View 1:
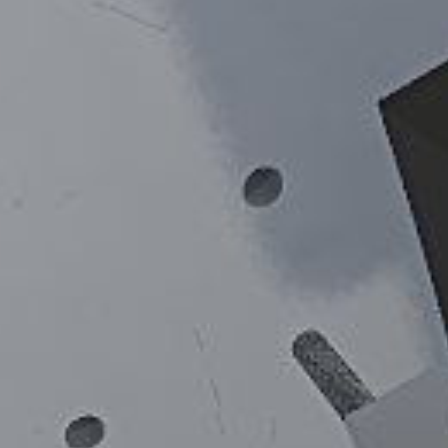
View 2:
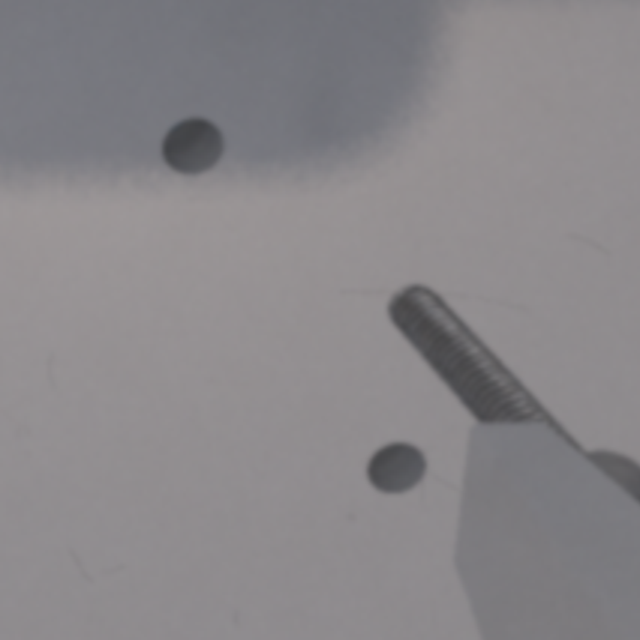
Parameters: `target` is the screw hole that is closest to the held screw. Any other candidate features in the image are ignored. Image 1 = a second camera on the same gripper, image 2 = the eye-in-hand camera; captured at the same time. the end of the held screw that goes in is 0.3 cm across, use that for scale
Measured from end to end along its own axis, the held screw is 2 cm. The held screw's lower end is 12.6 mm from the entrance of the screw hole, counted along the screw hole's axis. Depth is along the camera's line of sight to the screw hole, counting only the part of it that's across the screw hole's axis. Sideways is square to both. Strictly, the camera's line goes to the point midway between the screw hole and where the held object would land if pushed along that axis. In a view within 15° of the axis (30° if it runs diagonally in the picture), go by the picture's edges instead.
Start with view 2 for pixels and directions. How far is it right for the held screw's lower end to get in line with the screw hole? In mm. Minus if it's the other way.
-3.6

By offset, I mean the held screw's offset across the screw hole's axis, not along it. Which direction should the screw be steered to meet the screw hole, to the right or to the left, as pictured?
It should be steered to the left.

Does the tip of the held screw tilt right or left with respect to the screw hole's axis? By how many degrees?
0°

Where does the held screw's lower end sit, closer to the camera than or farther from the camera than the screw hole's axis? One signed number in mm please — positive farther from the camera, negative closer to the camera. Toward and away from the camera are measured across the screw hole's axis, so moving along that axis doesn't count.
8.0

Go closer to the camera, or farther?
Closer.
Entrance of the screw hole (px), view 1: x=263, y=187
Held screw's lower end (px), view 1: x=307, y=344
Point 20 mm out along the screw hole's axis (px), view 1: x=360, y=288
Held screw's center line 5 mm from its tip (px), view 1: x=331, y=374
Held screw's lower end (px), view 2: x=412, y=306
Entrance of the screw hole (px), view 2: x=193, y=146
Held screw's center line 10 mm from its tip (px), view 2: x=510, y=413
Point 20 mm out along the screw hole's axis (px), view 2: x=335, y=321
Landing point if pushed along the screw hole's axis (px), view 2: x=315, y=198
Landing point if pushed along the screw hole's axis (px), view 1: x=252, y=277

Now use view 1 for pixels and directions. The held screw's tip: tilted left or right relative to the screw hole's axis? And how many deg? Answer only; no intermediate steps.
0°

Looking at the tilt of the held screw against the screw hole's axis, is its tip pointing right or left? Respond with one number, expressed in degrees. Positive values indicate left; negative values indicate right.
0
